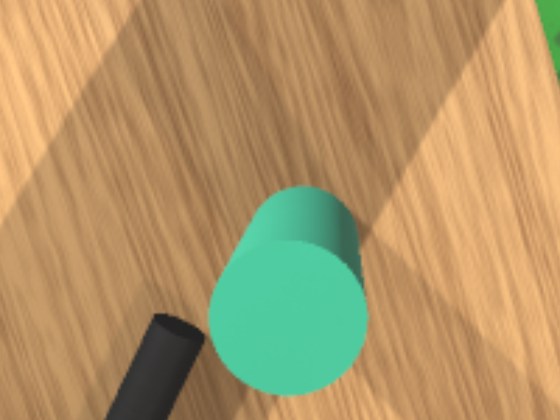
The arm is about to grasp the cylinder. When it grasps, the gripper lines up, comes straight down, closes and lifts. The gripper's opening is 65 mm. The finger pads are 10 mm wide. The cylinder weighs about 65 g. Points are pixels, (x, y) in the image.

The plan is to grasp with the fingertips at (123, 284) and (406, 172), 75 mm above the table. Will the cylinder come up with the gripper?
No
